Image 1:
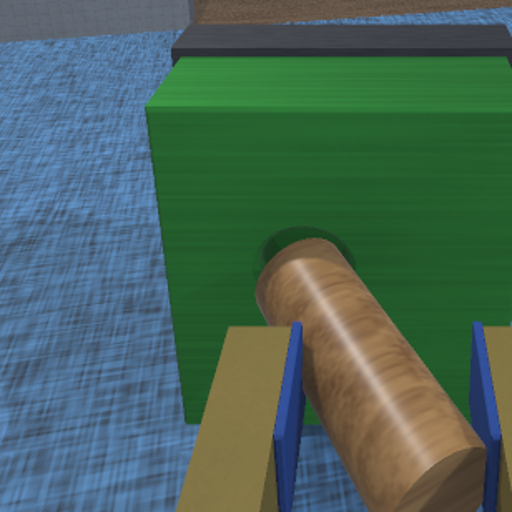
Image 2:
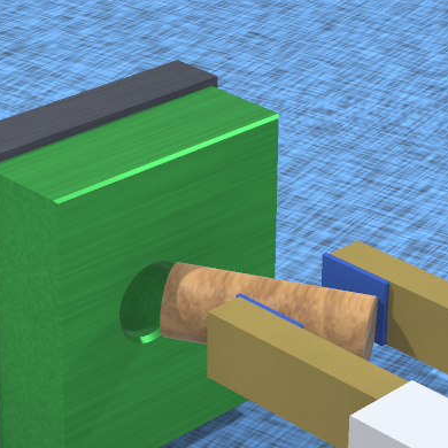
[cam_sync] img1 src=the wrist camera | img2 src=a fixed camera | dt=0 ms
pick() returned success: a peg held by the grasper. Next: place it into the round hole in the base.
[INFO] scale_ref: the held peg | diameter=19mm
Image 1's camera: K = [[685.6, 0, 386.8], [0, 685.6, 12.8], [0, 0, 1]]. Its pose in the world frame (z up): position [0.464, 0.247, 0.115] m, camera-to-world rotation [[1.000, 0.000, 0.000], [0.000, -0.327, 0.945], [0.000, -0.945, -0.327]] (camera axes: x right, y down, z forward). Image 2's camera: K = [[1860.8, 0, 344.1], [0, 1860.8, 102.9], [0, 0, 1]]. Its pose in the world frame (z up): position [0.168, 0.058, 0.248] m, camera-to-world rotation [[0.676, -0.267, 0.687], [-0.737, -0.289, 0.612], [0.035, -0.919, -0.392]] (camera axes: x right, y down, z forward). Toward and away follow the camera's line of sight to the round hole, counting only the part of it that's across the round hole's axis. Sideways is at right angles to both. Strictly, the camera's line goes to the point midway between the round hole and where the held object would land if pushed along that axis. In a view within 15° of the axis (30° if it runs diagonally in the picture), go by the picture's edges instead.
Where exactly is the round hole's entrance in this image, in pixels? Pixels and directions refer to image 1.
x=304, y=269

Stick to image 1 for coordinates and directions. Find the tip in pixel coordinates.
x=299, y=278

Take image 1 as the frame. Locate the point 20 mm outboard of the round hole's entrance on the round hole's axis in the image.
x=292, y=342

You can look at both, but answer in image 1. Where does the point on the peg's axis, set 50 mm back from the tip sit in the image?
x=439, y=496

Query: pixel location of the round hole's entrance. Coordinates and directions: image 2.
x=152, y=302

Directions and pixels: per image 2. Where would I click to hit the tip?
x=171, y=299

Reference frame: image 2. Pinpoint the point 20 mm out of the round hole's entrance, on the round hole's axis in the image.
x=206, y=330

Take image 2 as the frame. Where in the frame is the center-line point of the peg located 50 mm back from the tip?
x=366, y=333

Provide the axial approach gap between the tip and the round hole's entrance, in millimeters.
7.1 mm

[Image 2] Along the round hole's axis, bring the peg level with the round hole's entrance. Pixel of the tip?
x=152, y=289

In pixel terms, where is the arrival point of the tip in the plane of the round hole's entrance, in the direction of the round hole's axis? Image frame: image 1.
x=303, y=255

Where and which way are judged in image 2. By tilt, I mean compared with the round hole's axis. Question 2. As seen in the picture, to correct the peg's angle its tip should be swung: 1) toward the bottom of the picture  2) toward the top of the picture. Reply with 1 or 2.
2

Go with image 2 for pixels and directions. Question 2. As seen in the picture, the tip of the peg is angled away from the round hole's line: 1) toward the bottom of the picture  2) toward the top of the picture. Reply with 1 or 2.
1

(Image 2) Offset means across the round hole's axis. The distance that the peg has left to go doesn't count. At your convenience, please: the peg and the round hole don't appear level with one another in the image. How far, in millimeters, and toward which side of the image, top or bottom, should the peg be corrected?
Toward the bottom, 2.8 mm

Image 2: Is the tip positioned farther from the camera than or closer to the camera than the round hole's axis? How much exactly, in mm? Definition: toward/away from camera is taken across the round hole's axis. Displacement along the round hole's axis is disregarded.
Closer, 2.3 mm

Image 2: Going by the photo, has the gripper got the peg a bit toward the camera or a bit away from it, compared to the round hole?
A bit toward the camera, 2.3 mm.

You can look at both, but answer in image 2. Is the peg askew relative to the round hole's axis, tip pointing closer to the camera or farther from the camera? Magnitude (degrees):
Closer, 26°

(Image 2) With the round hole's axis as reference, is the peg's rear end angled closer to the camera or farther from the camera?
Farther

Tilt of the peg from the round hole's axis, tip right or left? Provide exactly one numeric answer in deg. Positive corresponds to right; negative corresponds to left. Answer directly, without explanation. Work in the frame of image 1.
-30
